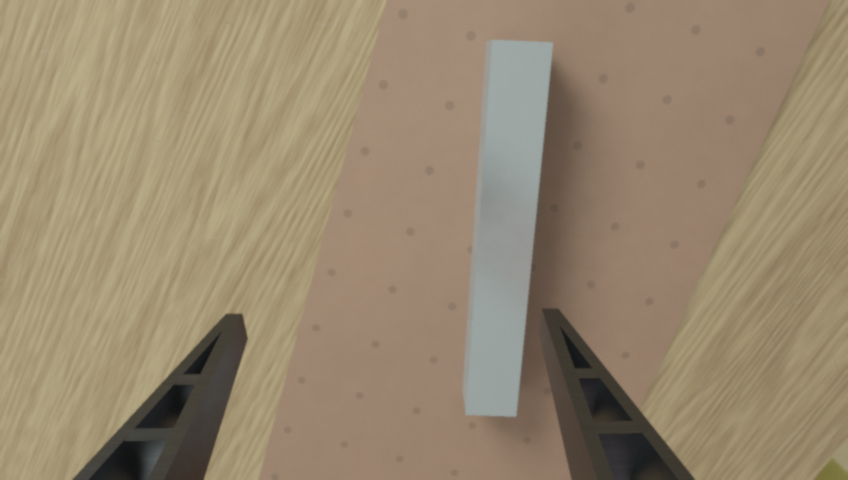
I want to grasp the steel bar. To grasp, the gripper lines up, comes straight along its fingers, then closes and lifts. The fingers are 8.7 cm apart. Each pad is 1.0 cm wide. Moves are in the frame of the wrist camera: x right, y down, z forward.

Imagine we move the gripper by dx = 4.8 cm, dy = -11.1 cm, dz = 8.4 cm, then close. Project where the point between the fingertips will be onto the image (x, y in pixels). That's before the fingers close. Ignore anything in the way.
(512, 41)

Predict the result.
The fingers miss it, and close on air.
